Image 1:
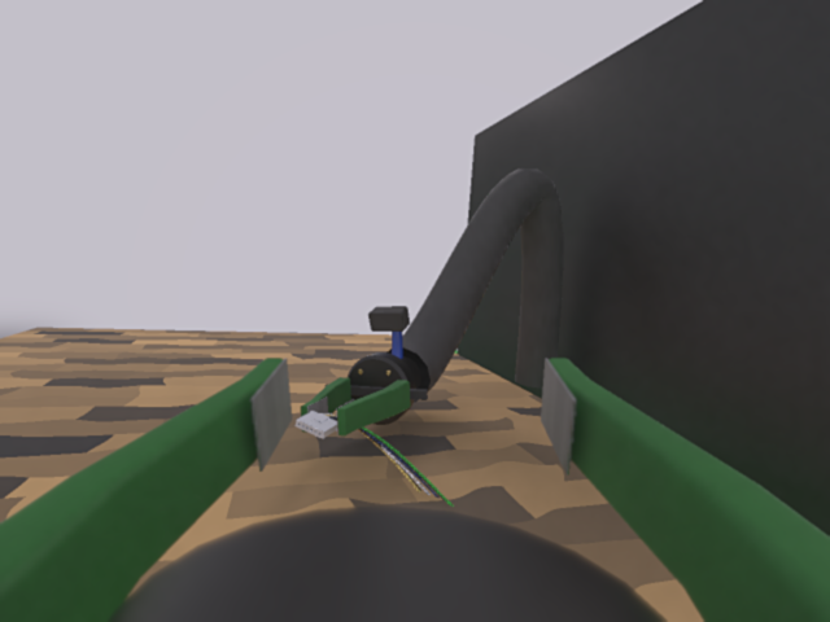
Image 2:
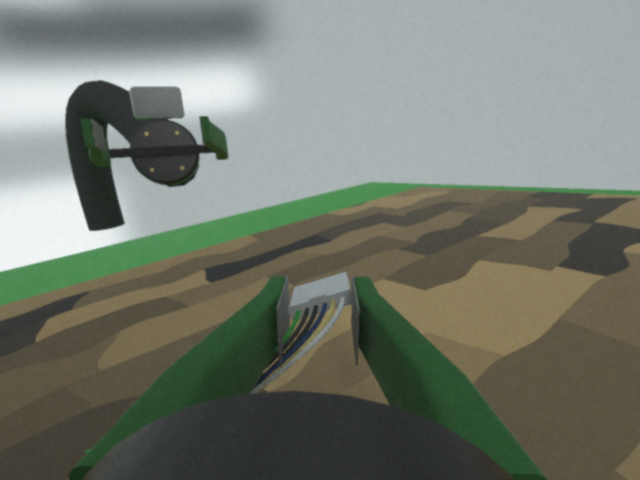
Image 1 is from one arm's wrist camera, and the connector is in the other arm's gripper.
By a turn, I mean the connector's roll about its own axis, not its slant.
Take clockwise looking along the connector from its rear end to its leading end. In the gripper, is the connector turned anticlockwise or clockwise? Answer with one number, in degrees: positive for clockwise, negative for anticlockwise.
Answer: -18

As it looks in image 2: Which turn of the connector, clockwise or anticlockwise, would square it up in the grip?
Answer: clockwise

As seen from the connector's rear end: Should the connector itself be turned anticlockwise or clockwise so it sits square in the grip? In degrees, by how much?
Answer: clockwise, 18°

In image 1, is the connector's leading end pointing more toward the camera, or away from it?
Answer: toward
